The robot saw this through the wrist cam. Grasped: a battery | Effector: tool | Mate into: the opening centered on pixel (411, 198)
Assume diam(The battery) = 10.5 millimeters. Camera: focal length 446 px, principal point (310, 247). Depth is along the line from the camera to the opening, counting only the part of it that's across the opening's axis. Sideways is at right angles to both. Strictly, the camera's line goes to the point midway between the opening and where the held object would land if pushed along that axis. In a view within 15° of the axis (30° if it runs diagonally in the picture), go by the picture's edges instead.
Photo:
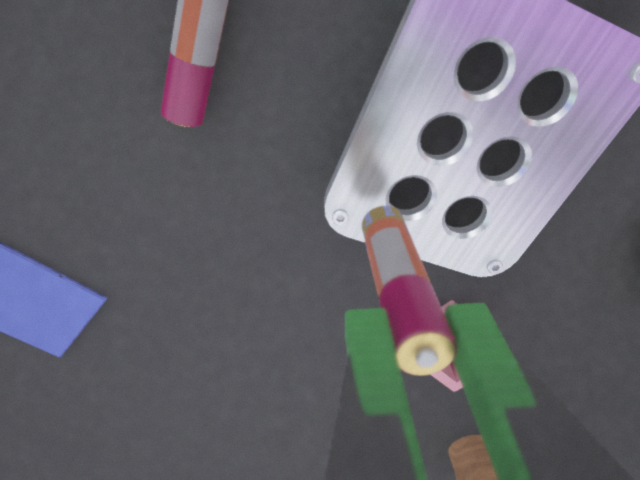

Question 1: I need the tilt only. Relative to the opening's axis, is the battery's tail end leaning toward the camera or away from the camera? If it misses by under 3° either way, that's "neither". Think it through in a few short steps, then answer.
If it were straight, the battery would be seen about 33° from end-on
It's seen about 31° from end-on
Its tail end leans 33 - 31 = 2° toward the camera, so its leading end points away from the camera
Answer: neither

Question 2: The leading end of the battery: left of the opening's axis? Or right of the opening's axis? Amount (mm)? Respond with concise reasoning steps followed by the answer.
Leading end at (382, 223), opening at (411, 198)
Gap along the axis ≈ 10.7 mm
Pushed straight in, it lands at (375, 202)
Its miss has a component of 34.4 px left
Scale that way ≈ 3.83 px/mm
Offset = 34.4 / 3.83 = 9.0 mm
Answer: Left, 9.0 mm

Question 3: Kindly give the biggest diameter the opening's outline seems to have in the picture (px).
45 px

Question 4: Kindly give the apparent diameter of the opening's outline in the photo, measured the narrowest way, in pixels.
37 px

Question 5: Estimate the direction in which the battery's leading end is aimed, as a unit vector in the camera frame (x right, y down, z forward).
[-0.03, -0.53, 0.84]
